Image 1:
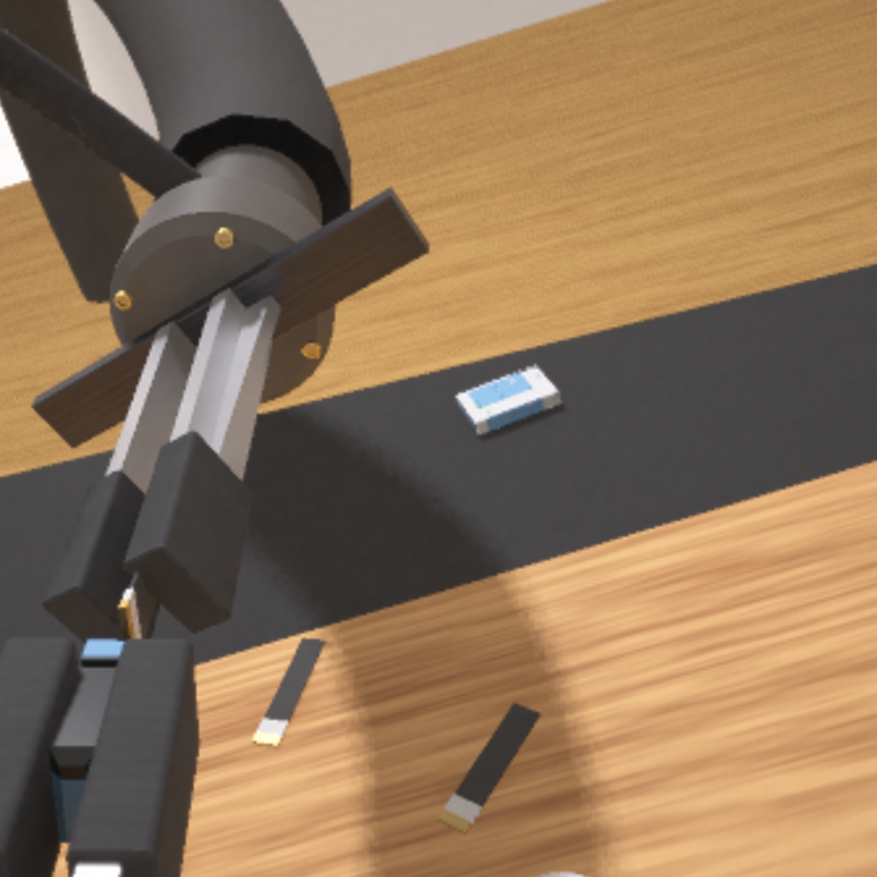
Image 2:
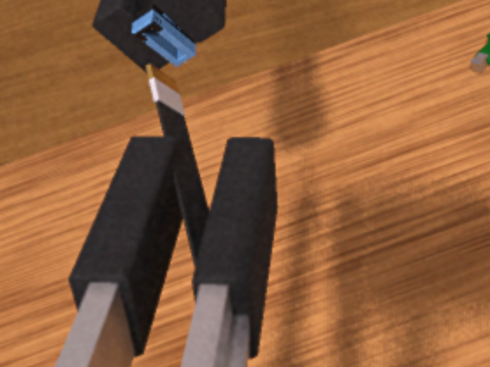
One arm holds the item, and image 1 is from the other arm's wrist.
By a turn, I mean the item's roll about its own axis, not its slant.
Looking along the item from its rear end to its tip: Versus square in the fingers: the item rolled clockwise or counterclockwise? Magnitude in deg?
22.3 deg counterclockwise

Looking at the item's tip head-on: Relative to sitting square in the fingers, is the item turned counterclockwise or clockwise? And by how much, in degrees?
22.3 deg clockwise
